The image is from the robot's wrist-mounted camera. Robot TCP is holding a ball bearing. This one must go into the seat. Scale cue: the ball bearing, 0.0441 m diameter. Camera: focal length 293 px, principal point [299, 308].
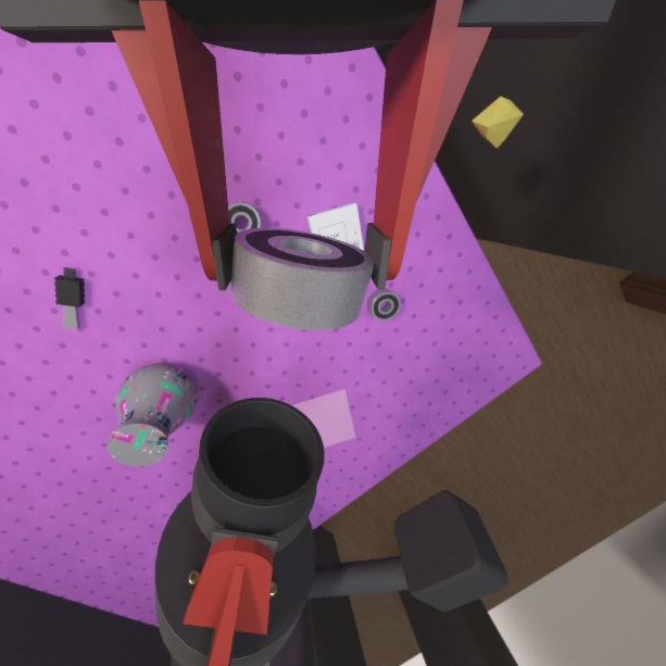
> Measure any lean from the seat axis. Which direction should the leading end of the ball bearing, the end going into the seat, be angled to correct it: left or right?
left
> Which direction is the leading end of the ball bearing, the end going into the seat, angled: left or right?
right
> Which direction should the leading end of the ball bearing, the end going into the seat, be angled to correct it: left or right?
left
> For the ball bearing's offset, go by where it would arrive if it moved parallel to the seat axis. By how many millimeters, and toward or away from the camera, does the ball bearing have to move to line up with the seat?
7 mm toward the camera.
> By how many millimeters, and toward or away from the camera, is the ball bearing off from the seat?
7 mm away from the camera.
